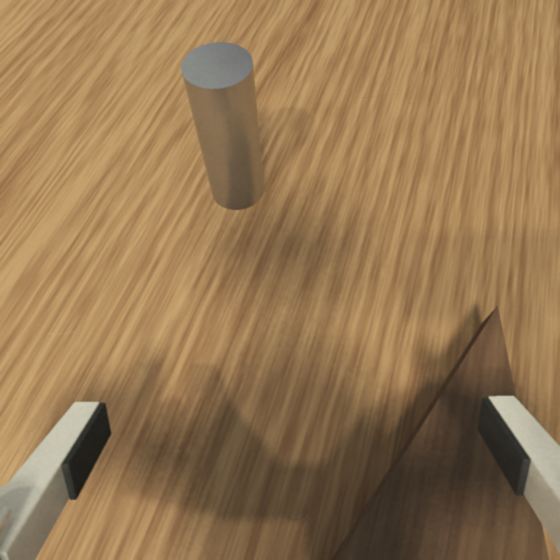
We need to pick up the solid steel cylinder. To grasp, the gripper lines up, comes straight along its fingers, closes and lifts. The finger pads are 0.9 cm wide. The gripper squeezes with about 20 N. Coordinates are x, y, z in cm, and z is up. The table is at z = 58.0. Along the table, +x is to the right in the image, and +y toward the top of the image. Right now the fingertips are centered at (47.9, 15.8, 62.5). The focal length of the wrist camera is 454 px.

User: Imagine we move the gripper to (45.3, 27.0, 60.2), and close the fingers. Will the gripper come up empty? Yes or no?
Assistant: No

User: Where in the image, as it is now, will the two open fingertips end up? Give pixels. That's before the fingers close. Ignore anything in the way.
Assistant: (115, 149) and (333, 143)

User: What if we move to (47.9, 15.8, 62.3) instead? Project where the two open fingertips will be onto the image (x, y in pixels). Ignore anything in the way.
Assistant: (111, 419) and (476, 414)

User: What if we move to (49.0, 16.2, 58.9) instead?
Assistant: (184, 429) and (469, 425)
